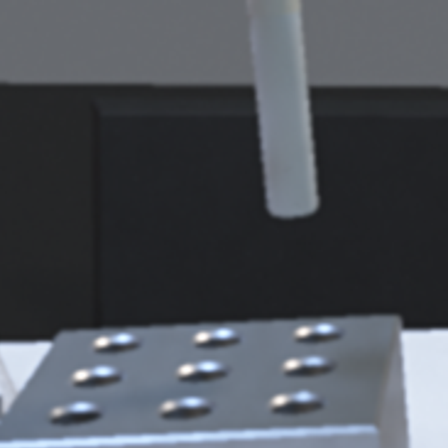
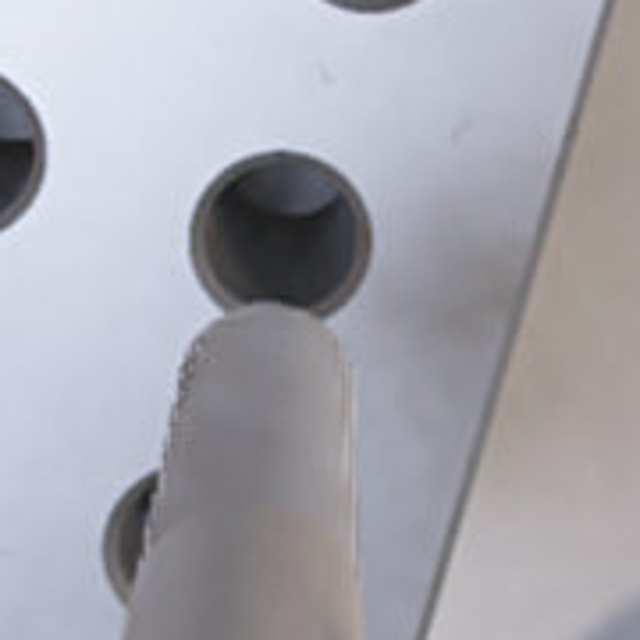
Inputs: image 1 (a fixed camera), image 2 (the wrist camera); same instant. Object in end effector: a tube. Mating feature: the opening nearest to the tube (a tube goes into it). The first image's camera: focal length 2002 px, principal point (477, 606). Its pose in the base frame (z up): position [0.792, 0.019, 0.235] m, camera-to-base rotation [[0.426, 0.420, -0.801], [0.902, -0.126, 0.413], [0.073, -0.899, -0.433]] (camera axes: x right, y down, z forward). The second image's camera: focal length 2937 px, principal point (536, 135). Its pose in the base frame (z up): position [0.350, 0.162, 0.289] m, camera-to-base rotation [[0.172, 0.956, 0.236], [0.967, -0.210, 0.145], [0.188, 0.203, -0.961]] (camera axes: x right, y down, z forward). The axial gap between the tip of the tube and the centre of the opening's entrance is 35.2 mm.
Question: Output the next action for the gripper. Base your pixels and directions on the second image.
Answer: Move the tube 1.2 mm up in the image. Then slide it straight in.

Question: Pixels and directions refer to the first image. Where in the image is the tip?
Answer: (293, 210)

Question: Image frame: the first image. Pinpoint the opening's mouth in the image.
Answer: (308, 367)

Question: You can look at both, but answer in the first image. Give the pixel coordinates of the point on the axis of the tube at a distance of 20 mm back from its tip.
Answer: (284, 115)

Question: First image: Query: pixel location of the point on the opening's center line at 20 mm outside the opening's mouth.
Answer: (299, 279)

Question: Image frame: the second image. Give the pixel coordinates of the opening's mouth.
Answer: (280, 241)

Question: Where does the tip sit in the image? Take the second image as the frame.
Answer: (266, 385)

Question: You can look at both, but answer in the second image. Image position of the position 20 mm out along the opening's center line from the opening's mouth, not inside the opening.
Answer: (273, 305)

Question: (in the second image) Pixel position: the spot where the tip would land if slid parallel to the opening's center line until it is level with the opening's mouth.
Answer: (280, 258)

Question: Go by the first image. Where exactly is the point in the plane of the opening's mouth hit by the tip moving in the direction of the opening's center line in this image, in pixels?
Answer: (309, 369)
